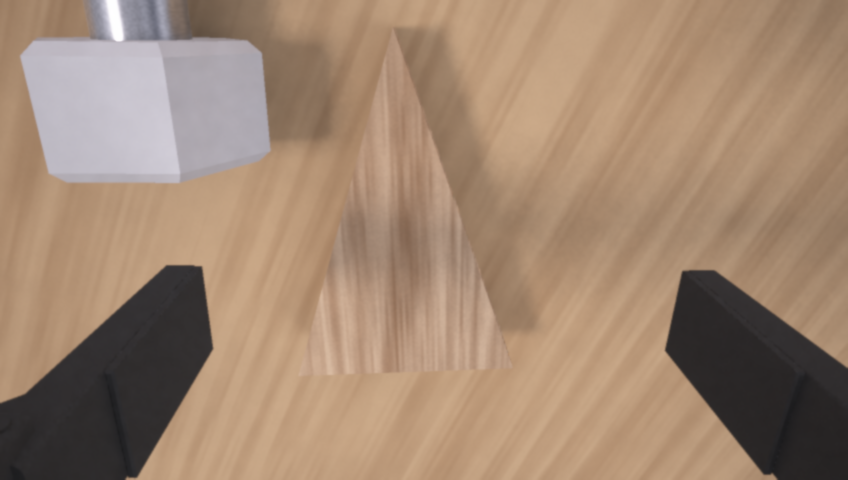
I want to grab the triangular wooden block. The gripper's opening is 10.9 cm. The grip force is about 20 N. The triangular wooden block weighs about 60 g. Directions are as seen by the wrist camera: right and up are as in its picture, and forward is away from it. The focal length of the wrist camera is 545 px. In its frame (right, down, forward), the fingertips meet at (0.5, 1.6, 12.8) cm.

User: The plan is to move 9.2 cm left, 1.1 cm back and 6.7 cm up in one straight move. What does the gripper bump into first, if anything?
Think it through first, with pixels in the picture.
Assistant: Path of the gripper's tip: (444, 309) to (15, 3)
Height above the table: 6.8 cm to 5.1 cm
Nothing is in the way.
Answer: Nothing
